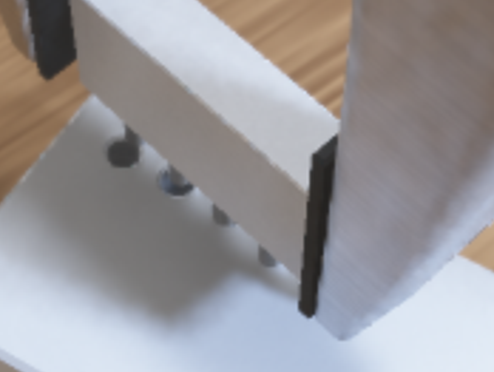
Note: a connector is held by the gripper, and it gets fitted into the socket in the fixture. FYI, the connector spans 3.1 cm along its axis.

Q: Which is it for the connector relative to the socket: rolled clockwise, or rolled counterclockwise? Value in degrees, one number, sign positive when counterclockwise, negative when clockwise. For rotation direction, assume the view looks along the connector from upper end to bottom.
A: -15
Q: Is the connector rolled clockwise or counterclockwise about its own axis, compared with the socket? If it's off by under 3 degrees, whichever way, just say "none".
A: clockwise
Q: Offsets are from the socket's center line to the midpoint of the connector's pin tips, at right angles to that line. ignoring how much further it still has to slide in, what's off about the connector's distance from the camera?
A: it's too close
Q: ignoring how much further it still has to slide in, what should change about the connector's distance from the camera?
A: make it farther
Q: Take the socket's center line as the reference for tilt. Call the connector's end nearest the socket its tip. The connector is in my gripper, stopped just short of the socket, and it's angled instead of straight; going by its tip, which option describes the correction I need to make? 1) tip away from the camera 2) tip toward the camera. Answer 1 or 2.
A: 2
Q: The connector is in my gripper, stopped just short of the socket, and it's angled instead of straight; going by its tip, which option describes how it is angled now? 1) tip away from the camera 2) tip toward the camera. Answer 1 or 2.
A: 1
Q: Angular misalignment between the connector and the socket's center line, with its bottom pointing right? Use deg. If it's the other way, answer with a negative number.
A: 2
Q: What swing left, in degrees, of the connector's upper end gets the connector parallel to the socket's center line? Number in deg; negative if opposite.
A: -2
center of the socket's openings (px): (232, 208)
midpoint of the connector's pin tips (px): (225, 214)
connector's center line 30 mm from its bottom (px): (225, 78)
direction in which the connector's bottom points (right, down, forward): [-0.02, 0.53, 0.85]
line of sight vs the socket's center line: 33 degrees
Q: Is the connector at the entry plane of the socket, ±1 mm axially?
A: yes
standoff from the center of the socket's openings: 0.5 mm
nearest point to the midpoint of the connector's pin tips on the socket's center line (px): (232, 206)
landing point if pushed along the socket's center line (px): (225, 217)
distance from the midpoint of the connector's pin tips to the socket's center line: 1.6 mm
